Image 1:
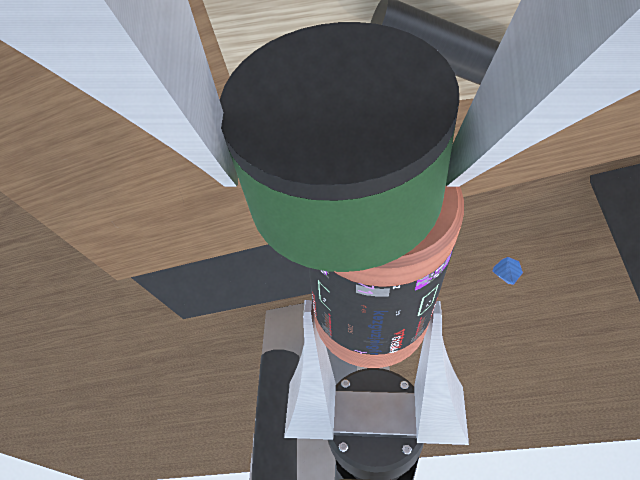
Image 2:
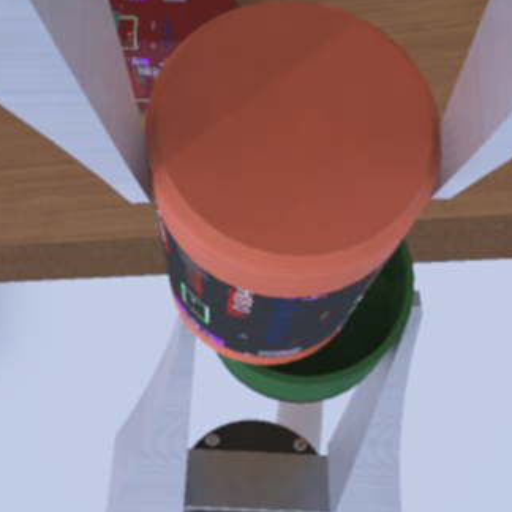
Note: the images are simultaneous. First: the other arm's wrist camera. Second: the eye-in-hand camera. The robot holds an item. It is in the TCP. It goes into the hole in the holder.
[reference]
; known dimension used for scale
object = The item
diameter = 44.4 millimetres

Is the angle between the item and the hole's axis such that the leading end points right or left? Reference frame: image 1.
right
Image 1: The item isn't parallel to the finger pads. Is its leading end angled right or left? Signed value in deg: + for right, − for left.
3
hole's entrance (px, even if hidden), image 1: (344, 188)
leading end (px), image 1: (382, 194)
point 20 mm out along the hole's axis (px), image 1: (348, 231)
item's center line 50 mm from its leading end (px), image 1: (373, 284)
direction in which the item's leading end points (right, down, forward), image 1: [-0.04, -0.56, -0.83]
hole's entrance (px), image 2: (306, 277)
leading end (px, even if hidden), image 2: (263, 273)
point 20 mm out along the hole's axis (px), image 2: (311, 250)
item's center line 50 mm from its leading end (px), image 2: (281, 191)
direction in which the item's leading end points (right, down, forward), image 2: [-0.07, 0.24, 0.97]
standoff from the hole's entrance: 3 mm
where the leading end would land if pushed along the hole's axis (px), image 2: (263, 277)
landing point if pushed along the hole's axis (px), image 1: (382, 187)
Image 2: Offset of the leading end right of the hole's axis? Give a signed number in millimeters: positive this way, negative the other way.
-10
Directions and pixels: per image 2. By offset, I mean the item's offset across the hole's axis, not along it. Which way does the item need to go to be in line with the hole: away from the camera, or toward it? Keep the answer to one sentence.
It needs to go away from the camera.
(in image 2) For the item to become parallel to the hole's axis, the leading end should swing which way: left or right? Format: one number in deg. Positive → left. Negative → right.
-3
